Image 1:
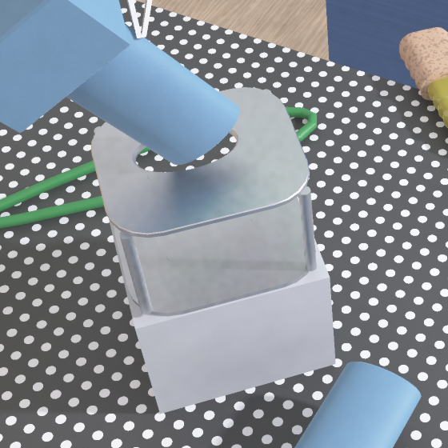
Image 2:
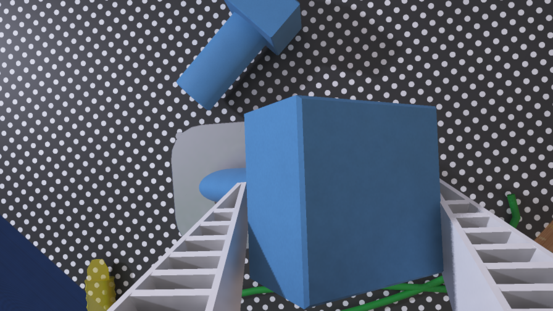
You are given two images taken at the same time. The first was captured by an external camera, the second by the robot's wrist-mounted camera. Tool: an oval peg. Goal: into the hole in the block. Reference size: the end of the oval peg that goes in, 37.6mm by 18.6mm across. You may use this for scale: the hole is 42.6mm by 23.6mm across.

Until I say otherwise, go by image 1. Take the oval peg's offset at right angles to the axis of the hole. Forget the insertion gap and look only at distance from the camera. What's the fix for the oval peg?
Move it away from the camera.
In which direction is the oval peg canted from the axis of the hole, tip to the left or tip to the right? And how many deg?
right, 35 degrees
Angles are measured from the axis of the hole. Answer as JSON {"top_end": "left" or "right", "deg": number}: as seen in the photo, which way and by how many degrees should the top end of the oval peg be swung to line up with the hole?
{"top_end": "right", "deg": 35}
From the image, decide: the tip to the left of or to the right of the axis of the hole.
right
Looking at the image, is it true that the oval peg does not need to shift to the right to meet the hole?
Yes
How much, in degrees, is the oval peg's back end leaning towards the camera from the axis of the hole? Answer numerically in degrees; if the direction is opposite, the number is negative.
5
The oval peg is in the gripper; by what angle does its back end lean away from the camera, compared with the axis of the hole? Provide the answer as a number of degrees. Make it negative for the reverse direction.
-5
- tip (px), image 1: (205, 135)
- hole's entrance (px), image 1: (185, 147)
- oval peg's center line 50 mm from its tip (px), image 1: (117, 75)
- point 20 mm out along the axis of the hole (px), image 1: (179, 112)
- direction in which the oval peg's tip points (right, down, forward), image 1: [0.52, 0.38, 0.76]
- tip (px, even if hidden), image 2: (232, 185)
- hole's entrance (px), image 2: (251, 196)
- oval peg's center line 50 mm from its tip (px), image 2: (278, 188)
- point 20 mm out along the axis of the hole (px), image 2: (245, 200)
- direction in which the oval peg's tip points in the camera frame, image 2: [-0.49, 0.04, 0.87]
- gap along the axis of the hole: 12 mm
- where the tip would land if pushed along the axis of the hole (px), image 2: (236, 183)
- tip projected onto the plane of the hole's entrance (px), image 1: (209, 155)
